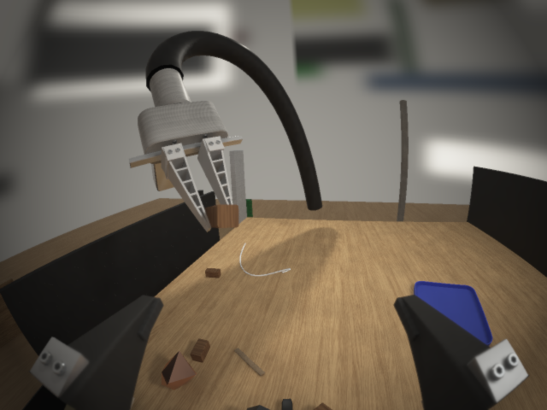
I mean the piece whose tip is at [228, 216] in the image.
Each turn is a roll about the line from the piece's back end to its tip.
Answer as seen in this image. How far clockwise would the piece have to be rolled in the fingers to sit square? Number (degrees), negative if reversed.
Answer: -18
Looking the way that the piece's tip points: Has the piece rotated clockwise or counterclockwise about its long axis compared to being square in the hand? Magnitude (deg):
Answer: counterclockwise, 18°
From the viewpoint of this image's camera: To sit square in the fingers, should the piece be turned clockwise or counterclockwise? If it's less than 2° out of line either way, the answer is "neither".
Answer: counterclockwise
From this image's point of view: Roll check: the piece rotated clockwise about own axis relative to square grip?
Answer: yes
